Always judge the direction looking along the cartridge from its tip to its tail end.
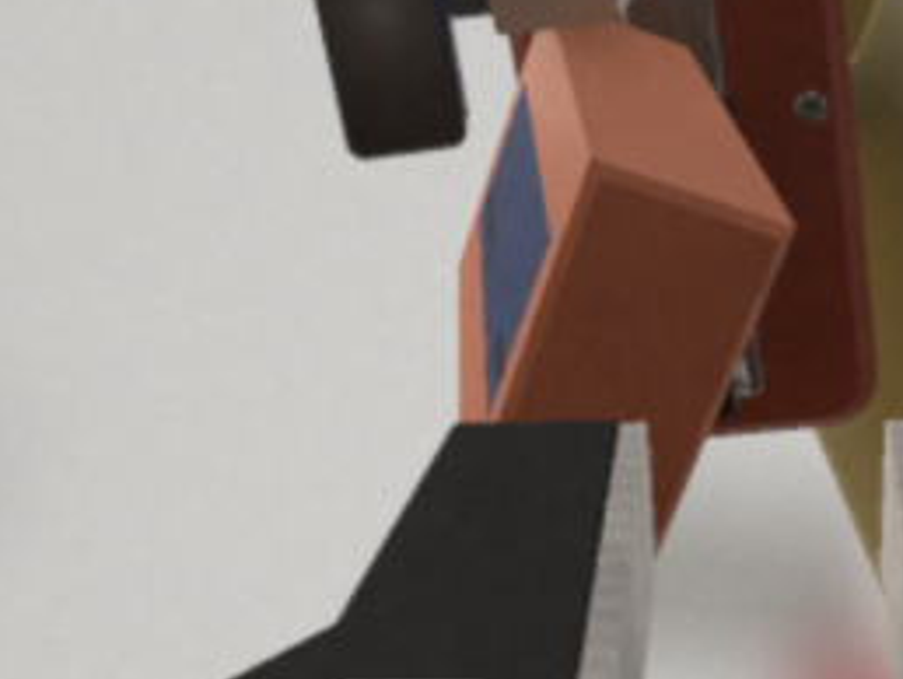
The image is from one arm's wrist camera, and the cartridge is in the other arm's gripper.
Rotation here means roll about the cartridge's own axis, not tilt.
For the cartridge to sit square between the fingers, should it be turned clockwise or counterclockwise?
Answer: Counterclockwise
